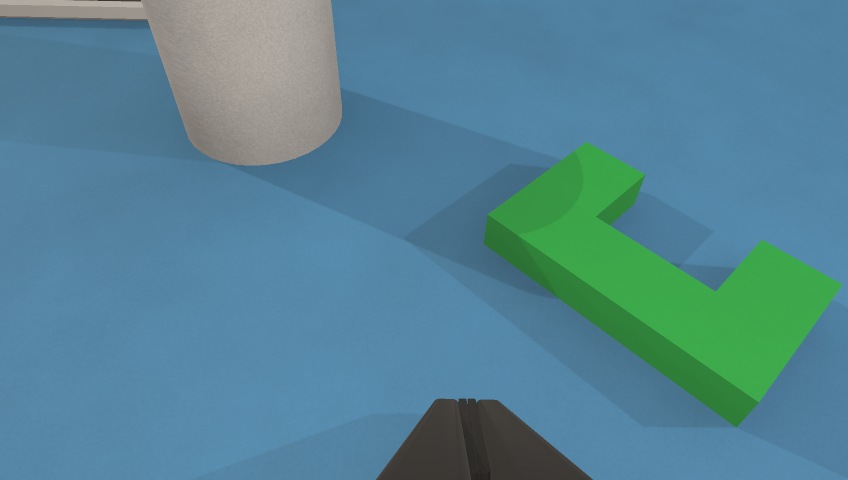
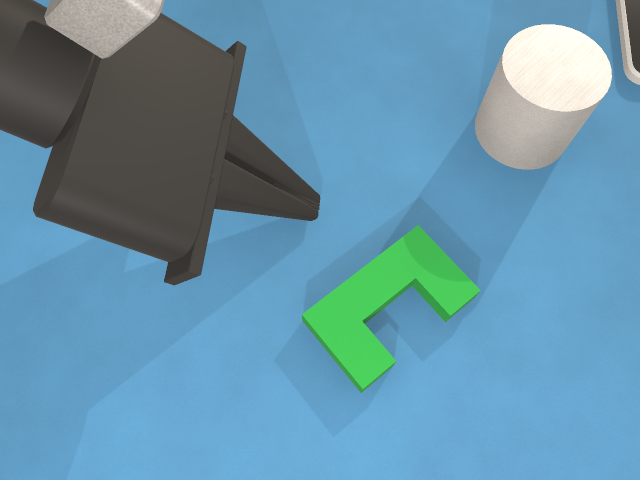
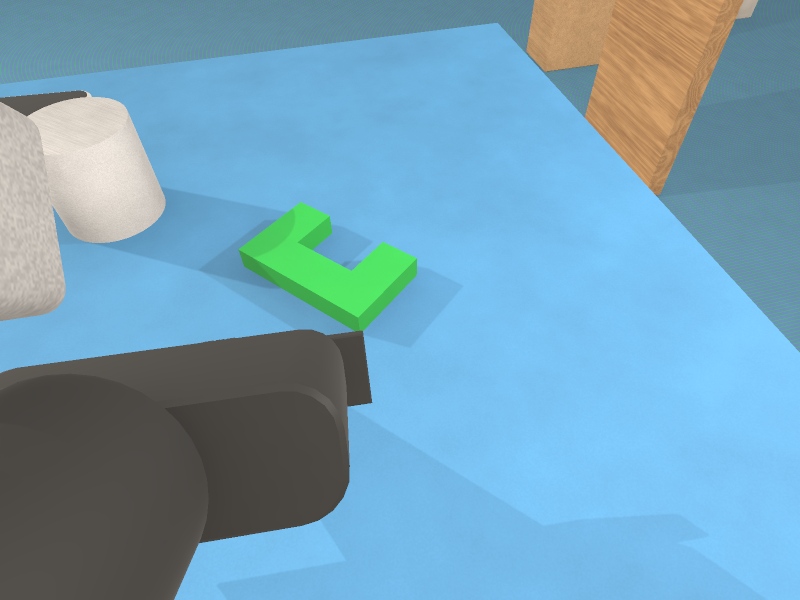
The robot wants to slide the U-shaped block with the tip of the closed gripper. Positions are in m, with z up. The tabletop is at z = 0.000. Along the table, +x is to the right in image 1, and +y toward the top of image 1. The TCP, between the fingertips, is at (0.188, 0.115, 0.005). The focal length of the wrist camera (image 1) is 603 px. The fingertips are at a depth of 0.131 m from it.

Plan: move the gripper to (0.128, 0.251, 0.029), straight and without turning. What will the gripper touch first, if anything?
The steel cylinder
